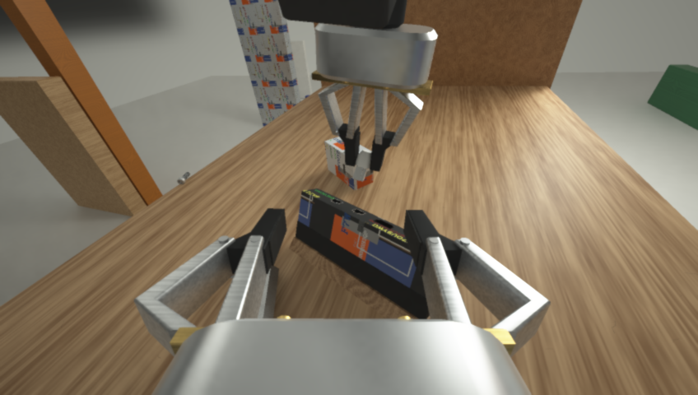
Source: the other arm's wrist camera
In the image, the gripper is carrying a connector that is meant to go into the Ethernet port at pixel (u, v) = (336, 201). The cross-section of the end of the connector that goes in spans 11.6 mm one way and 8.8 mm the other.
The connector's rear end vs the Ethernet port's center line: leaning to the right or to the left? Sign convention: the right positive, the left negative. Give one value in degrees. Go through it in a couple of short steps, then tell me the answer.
Tip at [358, 179]
30 mm back along its center line: [366, 153]
If it were straight, that would be at [363, 152]
The difference has a component of 2.8 px to the right
At about 0.94 px/mm, that's 2.8 / 0.94 = 3.0 mm
Its rear end leans asin(3.0 / 30) = 6° that way, so its tip points to the left
So: 6

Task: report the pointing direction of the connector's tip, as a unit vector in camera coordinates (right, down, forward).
[-0.27, 0.88, 0.39]

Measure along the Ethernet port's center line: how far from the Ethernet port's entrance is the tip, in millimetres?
29.8 mm

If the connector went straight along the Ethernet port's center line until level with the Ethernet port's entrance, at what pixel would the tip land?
[353, 203]

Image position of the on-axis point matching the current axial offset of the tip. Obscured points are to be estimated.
[341, 176]
